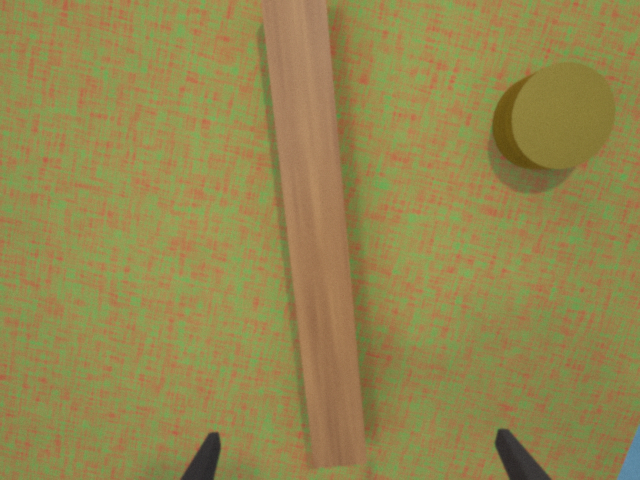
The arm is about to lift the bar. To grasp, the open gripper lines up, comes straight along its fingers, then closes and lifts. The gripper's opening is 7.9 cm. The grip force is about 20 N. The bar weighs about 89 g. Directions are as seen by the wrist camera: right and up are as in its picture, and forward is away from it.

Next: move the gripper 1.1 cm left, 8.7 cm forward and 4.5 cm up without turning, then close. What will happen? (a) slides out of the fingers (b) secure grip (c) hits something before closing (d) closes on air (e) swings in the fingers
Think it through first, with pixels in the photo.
Open fingertips: [242, 264] and [398, 262]
Their height above the table: 2.4 cm
Way in: clear.
Between the pads: nothing. They close 0.3 cm short of it.
Answer: d
